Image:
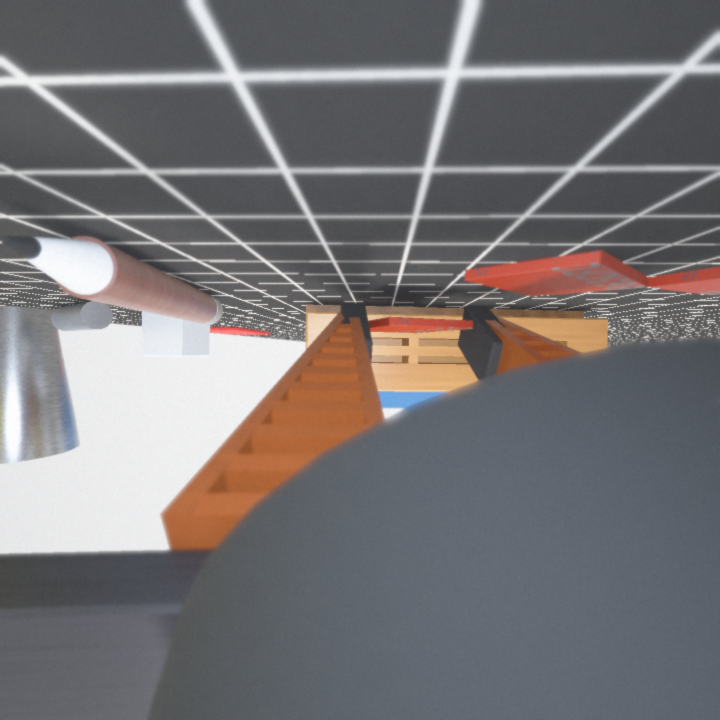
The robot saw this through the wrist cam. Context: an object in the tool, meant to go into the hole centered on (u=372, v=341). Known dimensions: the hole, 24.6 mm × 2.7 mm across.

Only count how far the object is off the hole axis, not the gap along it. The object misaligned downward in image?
No
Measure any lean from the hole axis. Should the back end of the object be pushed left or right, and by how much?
Left, 16°
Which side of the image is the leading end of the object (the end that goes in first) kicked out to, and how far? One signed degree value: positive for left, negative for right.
16°
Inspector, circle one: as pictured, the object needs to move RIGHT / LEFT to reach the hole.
Left
